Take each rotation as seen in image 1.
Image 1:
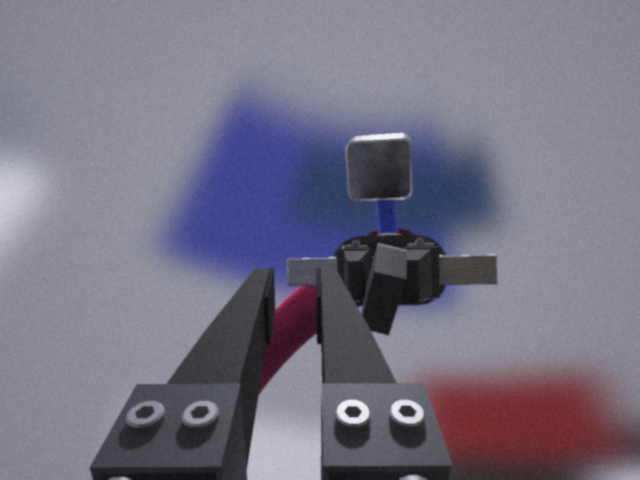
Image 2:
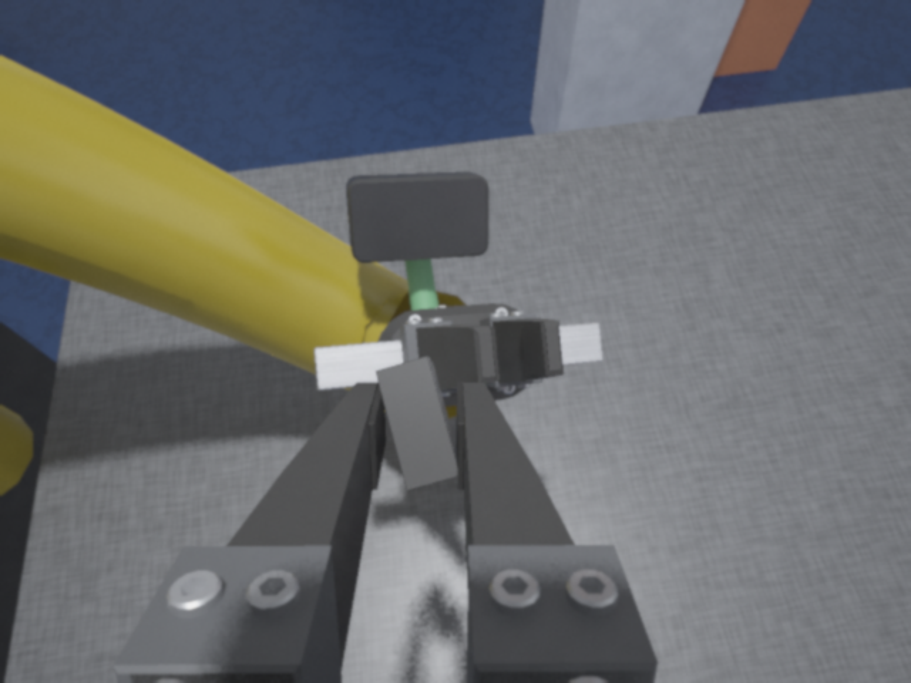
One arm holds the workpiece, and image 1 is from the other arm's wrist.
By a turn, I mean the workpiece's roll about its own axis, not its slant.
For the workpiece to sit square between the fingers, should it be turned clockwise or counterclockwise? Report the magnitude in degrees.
16° counterclockwise

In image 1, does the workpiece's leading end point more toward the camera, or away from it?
toward

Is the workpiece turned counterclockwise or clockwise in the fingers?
clockwise
